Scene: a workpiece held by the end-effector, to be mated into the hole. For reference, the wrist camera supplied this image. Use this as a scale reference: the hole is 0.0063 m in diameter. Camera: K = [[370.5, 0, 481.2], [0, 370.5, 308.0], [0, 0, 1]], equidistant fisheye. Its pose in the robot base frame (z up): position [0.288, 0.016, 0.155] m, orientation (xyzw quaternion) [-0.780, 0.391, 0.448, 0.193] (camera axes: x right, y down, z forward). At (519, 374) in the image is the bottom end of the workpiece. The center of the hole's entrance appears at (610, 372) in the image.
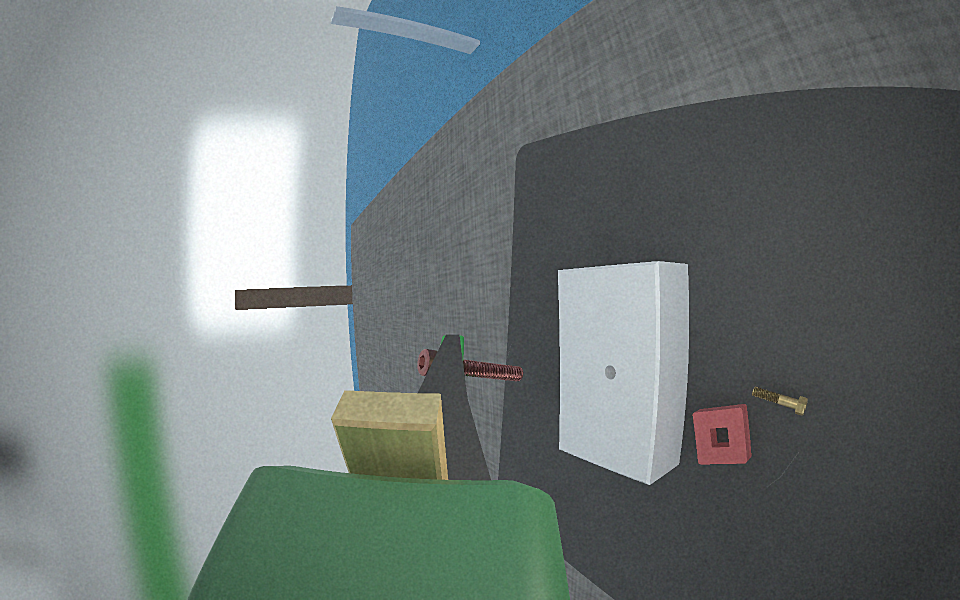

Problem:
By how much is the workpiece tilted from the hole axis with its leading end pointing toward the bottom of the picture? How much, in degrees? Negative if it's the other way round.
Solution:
+13.3
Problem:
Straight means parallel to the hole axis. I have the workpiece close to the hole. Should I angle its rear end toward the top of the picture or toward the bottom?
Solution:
Bottom
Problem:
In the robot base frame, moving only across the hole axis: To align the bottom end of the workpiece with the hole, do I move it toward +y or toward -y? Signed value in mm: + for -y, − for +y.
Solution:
+12.7
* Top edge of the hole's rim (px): (608, 365)
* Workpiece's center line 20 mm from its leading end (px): (475, 369)
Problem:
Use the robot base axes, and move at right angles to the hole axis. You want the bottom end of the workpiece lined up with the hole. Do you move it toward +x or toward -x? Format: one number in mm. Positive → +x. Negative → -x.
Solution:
+4.6
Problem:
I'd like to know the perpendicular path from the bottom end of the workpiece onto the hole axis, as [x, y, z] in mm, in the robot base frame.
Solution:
[4.6, -12.7, 0.0]
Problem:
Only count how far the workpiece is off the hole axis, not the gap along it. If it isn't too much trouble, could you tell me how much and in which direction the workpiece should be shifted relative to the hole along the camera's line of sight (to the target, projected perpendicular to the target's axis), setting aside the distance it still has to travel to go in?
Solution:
11.1 mm toward the camera
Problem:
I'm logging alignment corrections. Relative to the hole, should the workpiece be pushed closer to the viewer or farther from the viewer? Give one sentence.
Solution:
It should be pushed closer to the viewer.
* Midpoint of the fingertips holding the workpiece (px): (453, 357)
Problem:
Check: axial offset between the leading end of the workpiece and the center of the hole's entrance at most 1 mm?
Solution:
No
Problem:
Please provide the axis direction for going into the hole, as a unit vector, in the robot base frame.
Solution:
[0.00, 0.00, -1.00]
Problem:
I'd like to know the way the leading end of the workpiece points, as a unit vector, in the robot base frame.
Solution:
[-0.17, -0.16, -0.97]
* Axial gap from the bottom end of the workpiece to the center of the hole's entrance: 40.7 mm
